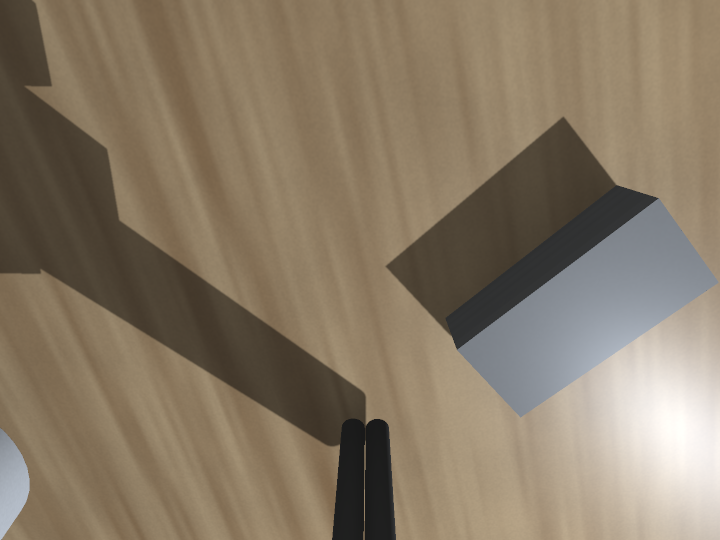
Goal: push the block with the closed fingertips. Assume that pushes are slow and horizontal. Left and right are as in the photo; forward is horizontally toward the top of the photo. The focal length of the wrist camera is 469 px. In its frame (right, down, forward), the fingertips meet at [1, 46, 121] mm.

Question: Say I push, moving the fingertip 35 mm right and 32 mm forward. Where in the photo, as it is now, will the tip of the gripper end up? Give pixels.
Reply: [512, 335]

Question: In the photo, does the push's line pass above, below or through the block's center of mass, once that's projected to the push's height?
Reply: Through it

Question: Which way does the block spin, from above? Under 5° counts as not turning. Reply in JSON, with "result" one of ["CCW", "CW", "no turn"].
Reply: {"result": "no turn"}
